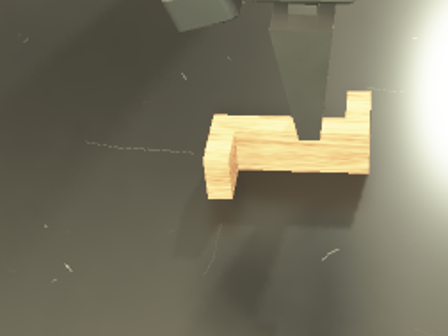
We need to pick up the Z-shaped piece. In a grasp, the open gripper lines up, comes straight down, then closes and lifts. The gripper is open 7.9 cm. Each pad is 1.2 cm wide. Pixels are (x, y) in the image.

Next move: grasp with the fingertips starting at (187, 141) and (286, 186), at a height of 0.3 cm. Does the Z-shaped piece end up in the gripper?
Yes
